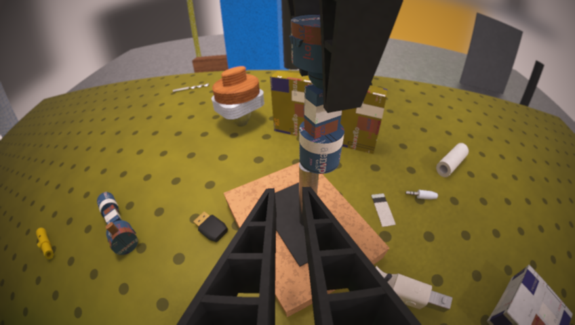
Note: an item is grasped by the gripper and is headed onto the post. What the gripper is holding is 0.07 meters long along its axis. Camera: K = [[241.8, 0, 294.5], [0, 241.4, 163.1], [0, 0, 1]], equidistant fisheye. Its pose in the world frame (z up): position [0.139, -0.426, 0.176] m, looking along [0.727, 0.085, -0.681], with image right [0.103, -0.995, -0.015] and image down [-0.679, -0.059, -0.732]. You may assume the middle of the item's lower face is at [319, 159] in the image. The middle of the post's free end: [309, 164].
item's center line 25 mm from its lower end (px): [322, 120]
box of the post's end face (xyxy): [299, 157, 319, 171]
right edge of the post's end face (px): [319, 165]
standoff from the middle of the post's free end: 0.0125 m
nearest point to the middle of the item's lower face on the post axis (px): [309, 148]
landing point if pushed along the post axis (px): [318, 176]
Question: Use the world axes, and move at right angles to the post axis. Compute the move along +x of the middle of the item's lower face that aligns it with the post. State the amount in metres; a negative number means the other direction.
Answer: 0.0089
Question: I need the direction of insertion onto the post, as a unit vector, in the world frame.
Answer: [0.00, 0.00, -1.00]
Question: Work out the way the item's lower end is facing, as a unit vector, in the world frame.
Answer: [0.03, 0.01, -1.00]
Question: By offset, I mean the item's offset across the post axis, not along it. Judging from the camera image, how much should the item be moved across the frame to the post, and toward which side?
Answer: 5.5 mm toward the left
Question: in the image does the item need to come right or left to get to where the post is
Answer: left
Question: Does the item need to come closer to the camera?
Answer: No.
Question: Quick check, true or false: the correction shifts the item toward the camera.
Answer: False
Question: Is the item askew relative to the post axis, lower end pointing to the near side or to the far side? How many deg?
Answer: far side, 2 degrees
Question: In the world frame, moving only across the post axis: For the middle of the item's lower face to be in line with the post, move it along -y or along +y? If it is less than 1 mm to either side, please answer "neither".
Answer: +y
